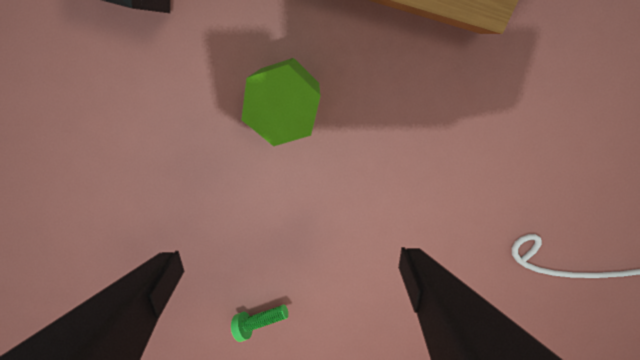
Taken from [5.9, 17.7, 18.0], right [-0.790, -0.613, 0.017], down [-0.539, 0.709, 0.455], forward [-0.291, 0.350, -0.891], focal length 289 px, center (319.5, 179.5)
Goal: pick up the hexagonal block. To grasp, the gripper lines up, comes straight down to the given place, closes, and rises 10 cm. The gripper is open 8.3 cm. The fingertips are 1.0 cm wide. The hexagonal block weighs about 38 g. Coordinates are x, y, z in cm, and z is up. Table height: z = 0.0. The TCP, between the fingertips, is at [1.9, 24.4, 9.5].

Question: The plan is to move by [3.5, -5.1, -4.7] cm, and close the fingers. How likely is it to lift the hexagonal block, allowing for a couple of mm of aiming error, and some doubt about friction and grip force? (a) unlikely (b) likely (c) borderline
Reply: a

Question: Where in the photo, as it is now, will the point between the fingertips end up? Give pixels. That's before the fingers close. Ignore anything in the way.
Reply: [301, 72]

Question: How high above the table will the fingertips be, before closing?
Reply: 4.8 cm

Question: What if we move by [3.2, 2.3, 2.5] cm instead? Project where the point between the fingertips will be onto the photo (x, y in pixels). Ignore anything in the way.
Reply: [155, 314]

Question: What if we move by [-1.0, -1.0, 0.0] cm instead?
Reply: [328, 254]
